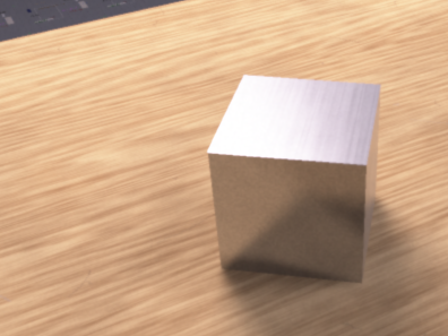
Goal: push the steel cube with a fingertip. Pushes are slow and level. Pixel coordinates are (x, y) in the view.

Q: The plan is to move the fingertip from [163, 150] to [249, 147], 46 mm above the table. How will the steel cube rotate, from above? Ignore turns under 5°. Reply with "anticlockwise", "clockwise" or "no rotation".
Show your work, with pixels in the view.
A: In the view, it goes mostly right.
The center of mass is at [301, 176]. Projected to the push's height, it's at [300, 133].
The push's line passes below the center of mass.
Pushing right, below the center of mass, turns it counterclockwise.
Answer: anticlockwise
